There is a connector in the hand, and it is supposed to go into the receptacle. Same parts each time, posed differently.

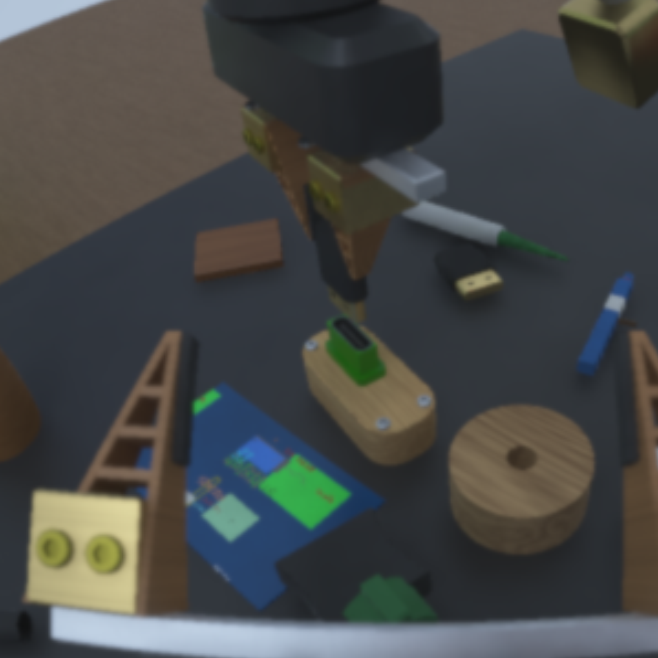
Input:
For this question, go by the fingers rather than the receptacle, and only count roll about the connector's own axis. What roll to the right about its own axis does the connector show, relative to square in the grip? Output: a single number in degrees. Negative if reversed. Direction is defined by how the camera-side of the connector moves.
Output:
0.0

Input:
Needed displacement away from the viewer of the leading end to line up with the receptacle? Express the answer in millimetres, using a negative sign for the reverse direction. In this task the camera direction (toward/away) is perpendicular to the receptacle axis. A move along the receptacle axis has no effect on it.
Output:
0.0
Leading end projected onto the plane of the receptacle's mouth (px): (351, 333)
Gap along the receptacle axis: 11.1 mm

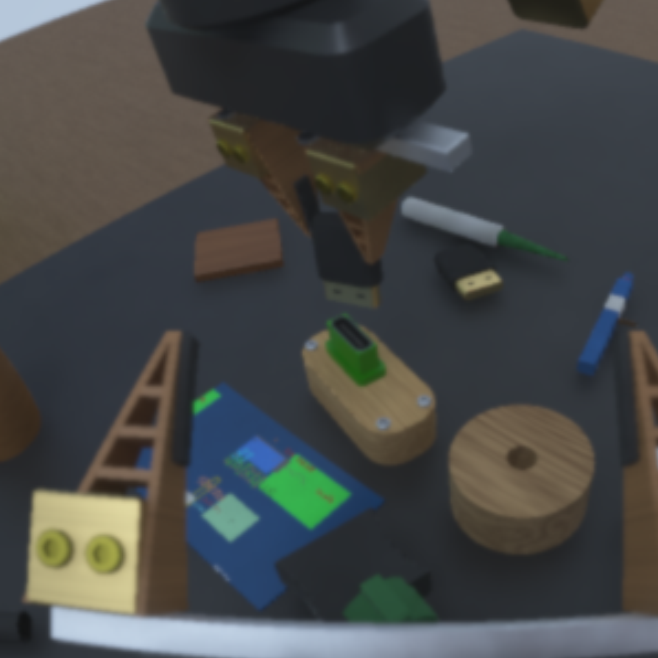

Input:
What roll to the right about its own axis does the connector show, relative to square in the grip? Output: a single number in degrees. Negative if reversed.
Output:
20.7

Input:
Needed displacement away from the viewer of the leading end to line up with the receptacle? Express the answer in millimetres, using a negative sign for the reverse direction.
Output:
5.0
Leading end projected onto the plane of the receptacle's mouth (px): (359, 341)
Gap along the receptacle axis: 18.1 mm
